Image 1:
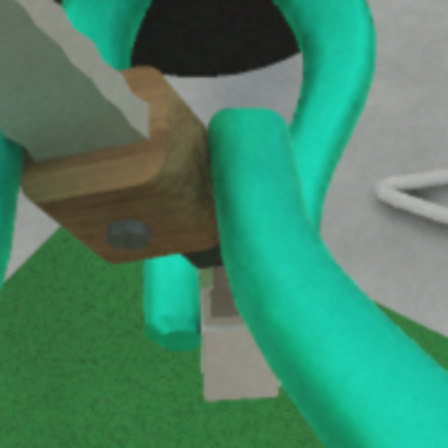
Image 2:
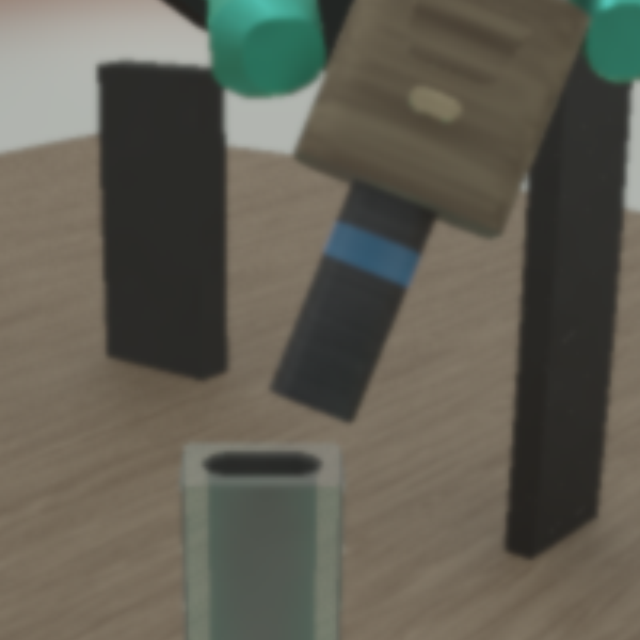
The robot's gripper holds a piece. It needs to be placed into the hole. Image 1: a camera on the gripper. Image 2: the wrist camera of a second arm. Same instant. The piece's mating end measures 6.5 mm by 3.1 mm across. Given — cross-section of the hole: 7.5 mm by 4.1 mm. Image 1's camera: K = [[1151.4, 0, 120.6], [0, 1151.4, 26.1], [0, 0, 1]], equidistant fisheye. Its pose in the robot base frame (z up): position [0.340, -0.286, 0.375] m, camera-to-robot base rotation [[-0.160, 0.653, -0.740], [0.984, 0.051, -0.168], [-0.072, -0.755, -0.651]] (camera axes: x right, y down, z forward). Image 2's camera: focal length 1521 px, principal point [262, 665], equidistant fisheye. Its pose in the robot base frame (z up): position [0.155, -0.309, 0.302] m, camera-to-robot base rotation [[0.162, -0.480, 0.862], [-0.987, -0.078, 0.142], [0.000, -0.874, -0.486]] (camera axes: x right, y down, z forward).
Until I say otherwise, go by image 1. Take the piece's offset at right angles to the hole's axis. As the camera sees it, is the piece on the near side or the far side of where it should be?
the near side

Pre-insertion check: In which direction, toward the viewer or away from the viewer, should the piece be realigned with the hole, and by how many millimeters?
Away from the viewer, 7 mm

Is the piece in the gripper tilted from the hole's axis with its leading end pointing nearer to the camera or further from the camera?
Further

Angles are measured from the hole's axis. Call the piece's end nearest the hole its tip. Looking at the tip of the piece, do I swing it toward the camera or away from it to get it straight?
Toward

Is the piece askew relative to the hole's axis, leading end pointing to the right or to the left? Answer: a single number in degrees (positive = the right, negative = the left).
21

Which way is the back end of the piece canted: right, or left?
It's canted left.

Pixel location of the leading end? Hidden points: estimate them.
[216, 255]

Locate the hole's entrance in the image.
[241, 218]

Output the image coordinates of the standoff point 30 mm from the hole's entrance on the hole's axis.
[241, 32]

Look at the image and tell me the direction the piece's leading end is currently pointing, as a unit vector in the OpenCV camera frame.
[0.43, 0.51, 0.74]

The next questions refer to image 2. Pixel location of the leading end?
[310, 407]

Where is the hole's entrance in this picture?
[262, 463]

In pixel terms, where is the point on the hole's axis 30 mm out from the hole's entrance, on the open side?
[262, 15]

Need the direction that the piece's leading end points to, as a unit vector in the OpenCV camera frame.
[-0.37, 0.90, 0.24]

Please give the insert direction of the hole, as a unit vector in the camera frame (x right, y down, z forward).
[0.00, 0.87, 0.50]

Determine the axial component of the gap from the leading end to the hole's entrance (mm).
2

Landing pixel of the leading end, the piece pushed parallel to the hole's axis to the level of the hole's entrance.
[310, 427]

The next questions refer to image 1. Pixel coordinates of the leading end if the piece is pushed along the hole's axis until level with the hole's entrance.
[217, 263]

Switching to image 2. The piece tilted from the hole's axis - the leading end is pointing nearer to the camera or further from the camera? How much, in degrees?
16 degrees nearer

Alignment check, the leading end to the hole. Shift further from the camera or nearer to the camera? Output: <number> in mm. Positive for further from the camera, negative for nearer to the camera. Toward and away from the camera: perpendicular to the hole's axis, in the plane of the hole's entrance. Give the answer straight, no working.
-7

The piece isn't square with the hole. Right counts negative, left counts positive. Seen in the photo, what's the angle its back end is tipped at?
-21°

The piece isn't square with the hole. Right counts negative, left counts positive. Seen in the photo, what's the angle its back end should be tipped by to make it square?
21°
